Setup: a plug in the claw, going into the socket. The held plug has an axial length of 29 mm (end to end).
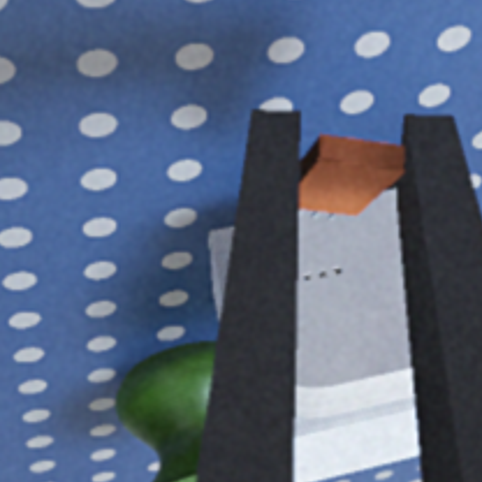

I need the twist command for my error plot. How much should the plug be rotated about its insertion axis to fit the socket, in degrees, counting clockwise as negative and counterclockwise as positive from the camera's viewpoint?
14°

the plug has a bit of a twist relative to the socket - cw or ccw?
cw

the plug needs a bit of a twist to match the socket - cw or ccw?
ccw

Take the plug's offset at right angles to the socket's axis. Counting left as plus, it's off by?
2 mm

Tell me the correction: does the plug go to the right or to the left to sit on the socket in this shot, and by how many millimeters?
To the right, 2 millimeters

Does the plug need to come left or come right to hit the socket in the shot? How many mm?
Right, 2 mm

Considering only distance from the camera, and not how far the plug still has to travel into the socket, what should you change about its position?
Move it farther from the camera

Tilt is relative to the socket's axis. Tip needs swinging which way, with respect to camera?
Toward the camera.

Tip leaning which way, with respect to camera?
Away from the camera.

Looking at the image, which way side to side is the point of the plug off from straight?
Left
